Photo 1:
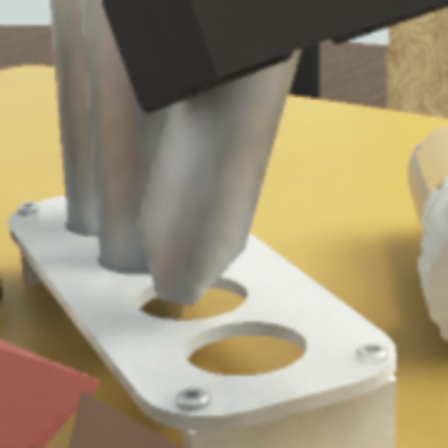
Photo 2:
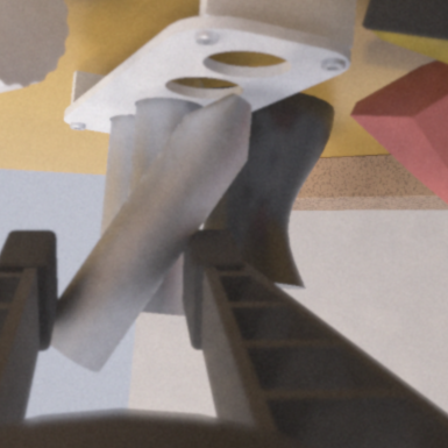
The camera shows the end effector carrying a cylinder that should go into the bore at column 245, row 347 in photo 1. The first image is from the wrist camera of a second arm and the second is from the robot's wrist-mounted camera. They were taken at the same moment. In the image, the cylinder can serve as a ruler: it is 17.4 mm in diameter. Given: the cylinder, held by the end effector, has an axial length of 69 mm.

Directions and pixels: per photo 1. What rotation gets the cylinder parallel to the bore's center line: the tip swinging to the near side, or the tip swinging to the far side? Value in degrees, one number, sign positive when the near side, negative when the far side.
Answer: -25
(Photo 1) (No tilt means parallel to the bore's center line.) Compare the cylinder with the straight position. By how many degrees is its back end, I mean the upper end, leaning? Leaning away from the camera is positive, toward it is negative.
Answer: +25°
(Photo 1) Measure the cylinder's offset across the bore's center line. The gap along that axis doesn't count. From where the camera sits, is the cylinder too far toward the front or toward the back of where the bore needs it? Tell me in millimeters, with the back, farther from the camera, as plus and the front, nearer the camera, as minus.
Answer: +10.3 mm
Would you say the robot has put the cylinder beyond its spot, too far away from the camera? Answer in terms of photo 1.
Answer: Yes
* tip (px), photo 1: [174, 302]
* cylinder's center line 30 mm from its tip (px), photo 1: [224, 114]
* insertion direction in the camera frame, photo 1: [-0.03, 0.87, 0.49]
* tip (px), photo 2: [241, 100]
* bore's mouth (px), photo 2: [246, 64]
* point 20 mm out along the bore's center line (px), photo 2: [238, 159]
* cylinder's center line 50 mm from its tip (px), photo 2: [116, 281]
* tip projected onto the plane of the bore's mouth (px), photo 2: [243, 84]
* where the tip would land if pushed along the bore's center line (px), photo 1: [175, 323]
